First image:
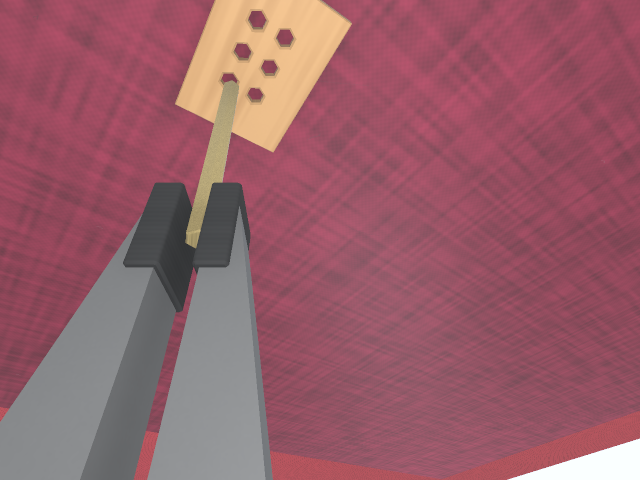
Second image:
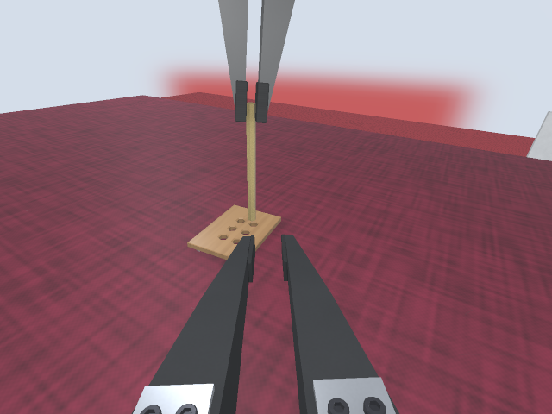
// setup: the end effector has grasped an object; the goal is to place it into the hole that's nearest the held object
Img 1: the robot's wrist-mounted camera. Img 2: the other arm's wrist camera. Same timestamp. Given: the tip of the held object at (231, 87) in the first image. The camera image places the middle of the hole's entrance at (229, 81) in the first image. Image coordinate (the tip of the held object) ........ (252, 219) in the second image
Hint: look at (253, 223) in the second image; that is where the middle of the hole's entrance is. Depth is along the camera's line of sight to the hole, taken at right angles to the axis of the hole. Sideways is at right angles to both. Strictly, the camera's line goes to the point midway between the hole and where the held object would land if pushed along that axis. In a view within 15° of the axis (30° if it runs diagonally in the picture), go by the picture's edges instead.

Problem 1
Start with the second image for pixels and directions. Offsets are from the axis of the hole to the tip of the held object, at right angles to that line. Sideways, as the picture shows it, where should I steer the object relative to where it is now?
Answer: Further right

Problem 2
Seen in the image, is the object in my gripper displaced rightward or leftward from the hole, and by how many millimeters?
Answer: Leftward, 1.2 mm

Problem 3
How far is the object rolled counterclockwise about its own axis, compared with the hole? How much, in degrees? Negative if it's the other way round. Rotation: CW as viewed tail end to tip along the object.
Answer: 17

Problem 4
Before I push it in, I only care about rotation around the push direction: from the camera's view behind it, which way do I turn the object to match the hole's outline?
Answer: Clockwise

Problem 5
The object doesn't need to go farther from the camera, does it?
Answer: No, it doesn't.

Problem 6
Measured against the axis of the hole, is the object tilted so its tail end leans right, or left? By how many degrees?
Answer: 0°
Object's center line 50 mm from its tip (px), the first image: (215, 160)
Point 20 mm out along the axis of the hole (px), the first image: (223, 104)
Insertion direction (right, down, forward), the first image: [-0.08, -0.69, 0.72]
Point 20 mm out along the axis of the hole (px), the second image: (253, 200)
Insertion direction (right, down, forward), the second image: [-0.03, 0.87, 0.49]
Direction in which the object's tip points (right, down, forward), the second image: [-0.03, 0.87, 0.49]
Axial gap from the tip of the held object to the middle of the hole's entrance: 3.4 mm
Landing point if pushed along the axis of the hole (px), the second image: (252, 223)
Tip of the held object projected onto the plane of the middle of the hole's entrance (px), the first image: (232, 84)
